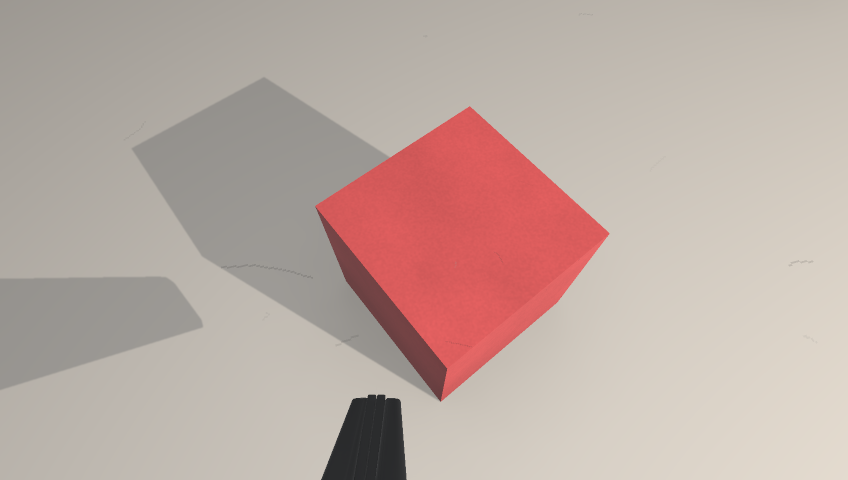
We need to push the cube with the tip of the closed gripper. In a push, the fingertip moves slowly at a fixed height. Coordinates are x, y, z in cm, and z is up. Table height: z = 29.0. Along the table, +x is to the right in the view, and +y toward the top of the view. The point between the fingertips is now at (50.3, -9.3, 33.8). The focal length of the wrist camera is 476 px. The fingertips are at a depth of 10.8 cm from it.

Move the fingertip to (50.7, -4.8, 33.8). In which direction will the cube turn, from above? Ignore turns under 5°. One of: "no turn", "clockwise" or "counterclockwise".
clockwise

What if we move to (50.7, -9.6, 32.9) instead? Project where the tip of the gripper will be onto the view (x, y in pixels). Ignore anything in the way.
(399, 434)

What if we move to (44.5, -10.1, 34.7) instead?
(89, 454)

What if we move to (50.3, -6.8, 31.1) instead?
(389, 336)
